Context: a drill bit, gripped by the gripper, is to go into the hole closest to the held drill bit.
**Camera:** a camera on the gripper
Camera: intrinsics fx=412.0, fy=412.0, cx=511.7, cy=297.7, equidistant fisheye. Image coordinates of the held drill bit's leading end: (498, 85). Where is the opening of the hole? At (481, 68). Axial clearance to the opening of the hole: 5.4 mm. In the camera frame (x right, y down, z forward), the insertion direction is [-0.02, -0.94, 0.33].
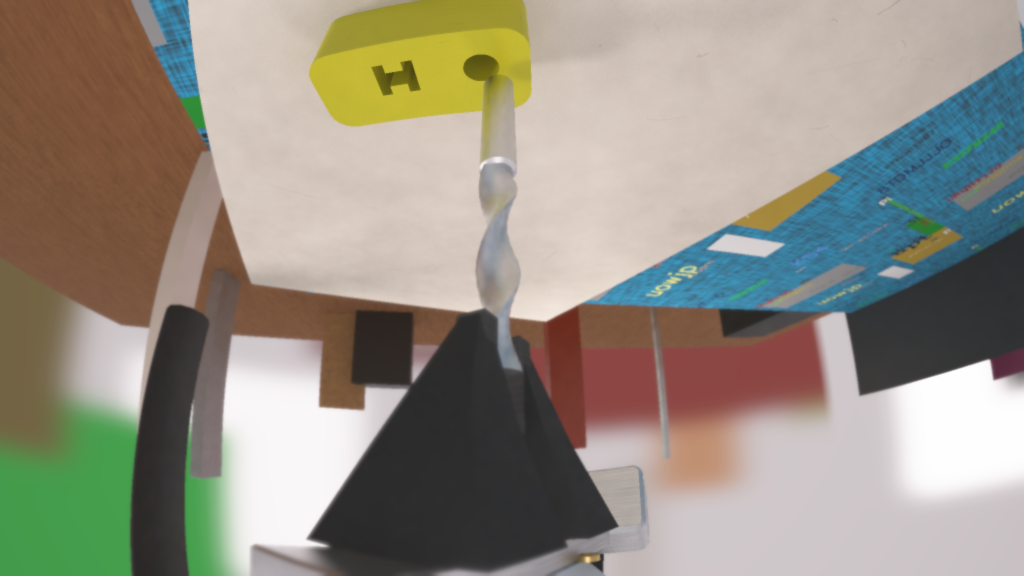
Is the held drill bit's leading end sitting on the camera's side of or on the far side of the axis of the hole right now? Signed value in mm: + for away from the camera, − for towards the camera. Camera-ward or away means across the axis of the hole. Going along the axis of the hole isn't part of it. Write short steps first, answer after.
Leading end at (498, 85), hole at (481, 68)
Gap along the axis ≈ 5.4 mm
Pushed straight in, it lands at (498, 75)
Its miss has a component of 7.6 px away from the camera
Scale that way ≈ 2.12 px/mm
Offset = 7.6 / 2.12 = 3.6 mm
So: +3.6

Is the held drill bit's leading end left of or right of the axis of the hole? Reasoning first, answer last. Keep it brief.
Leading end at (498, 85), hole at (481, 68)
Gap along the axis ≈ 5.4 mm
Pushed straight in, it lands at (498, 75)
Its miss has a component of 17.4 px right
Scale that way ≈ 2.87 px/mm
Offset = 17.4 / 2.87 = 6.1 mm
So: right

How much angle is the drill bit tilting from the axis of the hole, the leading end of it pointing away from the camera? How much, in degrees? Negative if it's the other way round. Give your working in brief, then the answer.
Leading end at (498, 85)
50 mm back along its center line: (498, 187)
If it were straight, that would be at (499, 204)
The difference has a component of 15.6 px towards the camera
At about 2.03 px/mm, that's 15.6 / 2.03 = 7.7 mm
Its tail end leans asin(7.7 / 50) = 9° that way, so its leading end points away from the camera
So: +9

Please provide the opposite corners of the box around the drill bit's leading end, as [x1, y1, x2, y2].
[486, 75, 510, 94]

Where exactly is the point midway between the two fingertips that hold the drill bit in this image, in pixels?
(495, 329)

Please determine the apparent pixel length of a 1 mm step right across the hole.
2.9

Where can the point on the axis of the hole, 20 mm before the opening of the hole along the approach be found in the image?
(479, 106)

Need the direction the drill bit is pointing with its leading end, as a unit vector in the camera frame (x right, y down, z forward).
[-0.02, -0.88, 0.47]

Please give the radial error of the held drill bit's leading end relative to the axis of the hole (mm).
7.0
